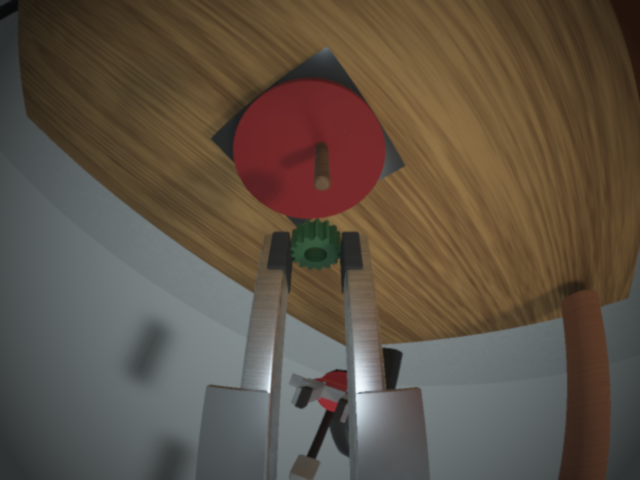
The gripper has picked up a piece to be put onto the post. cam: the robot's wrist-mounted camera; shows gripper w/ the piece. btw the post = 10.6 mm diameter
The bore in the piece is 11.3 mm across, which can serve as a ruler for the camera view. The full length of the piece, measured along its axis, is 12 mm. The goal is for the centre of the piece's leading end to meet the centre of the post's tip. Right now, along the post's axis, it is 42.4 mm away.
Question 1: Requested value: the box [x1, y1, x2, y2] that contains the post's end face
[315, 178, 328, 190]

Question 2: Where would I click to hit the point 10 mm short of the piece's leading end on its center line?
(315, 251)

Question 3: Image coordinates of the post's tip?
(322, 184)

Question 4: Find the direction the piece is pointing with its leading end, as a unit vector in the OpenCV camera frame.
[0.00, -0.74, 0.67]

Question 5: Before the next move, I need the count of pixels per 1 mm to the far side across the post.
1.4

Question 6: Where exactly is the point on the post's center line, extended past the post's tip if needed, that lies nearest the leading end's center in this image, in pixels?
(322, 226)

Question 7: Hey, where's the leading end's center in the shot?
(316, 236)

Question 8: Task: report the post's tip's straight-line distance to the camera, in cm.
17.3 cm

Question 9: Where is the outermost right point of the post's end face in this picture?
(328, 184)

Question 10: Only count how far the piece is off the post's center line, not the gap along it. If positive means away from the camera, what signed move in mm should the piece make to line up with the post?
-7 mm

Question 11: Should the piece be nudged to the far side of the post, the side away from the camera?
No

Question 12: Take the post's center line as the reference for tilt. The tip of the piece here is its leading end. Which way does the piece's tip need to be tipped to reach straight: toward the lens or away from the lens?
Away from the lens, by 6°.

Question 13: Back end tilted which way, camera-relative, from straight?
Away from the camera.

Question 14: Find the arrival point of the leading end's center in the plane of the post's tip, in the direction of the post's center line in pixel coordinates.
(316, 193)
